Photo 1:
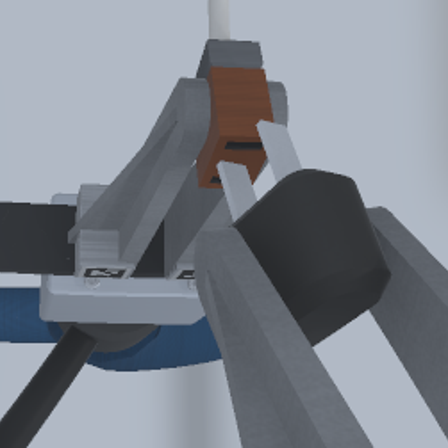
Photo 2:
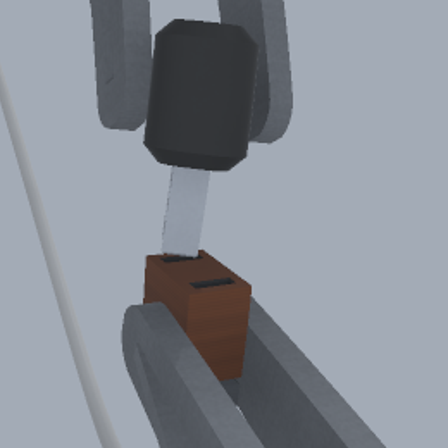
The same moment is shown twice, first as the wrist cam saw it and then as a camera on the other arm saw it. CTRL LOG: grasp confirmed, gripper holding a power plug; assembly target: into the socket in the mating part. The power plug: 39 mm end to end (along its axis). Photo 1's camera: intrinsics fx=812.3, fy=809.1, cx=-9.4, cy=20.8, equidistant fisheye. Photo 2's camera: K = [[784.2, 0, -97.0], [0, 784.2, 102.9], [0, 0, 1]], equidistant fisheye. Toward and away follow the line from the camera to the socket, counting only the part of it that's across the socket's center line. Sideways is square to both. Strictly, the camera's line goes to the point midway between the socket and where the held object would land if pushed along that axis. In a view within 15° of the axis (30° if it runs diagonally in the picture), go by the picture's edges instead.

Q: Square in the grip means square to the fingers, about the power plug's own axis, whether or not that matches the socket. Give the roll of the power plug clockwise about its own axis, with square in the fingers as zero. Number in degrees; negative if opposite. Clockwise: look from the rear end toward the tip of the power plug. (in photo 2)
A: 23.7

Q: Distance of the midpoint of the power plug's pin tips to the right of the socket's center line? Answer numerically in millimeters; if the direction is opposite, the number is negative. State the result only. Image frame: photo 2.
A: -3.5

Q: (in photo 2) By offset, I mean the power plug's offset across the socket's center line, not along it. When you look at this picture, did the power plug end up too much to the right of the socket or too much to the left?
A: left

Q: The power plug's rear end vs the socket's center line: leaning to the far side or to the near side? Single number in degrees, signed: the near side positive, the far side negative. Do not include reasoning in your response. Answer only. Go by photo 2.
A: -7.0

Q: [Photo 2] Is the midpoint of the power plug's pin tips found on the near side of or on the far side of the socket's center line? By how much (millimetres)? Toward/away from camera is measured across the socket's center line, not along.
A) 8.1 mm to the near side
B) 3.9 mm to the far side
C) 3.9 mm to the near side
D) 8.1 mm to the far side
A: D

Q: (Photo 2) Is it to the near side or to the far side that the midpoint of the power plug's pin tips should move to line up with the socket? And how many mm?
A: near side, 8.1 mm

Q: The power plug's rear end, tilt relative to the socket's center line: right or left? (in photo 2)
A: right

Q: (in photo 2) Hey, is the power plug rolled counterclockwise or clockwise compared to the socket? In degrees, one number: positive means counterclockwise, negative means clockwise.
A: -23.7
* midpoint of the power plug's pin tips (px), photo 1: x=250, y=144
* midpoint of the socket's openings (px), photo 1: x=236, y=163
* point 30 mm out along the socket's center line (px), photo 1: x=252, y=303
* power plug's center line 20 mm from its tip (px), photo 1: x=280, y=234
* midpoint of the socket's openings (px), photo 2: x=196, y=270
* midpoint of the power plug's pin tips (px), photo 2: x=178, y=247
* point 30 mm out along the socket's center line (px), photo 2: x=204, y=93
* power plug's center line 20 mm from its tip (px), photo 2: x=194, y=136
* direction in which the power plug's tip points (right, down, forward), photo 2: [-0.10, 0.99, 0.06]
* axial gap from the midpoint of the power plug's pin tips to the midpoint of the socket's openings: 1.2 mm
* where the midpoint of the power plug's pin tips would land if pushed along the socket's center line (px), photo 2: x=178, y=253
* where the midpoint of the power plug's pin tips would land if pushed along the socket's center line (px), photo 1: x=249, y=138
